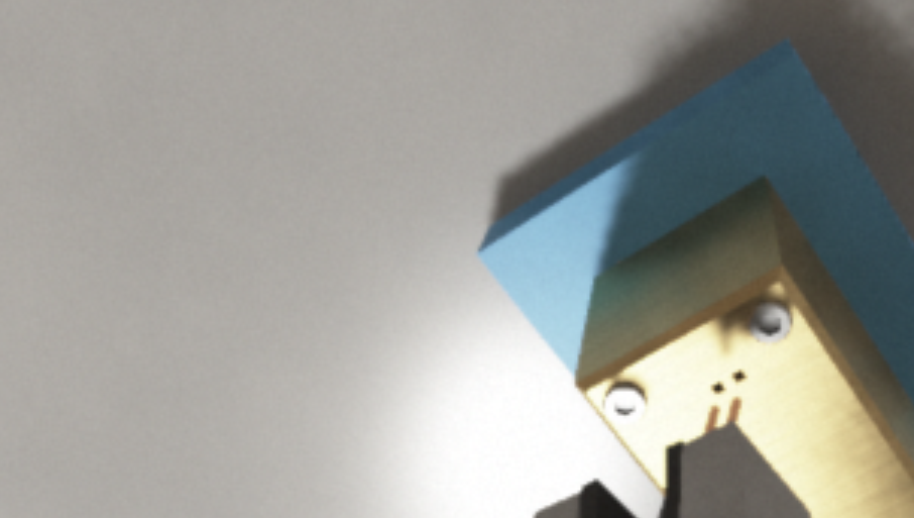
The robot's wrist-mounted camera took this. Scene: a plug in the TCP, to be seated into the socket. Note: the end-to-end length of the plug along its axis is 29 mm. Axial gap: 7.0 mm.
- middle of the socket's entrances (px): (728, 382)
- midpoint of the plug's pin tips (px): (726, 403)
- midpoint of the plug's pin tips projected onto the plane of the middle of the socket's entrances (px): (725, 377)
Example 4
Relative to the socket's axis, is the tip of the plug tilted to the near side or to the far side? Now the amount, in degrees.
Unclear from this view: probably between 22.0° to the near side and 11.0° to the far side. I'd look again from closer, or from another side.
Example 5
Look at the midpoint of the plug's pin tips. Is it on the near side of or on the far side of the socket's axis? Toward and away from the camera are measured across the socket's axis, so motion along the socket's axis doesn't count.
near side
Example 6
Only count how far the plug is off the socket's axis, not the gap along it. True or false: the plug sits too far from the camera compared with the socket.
False
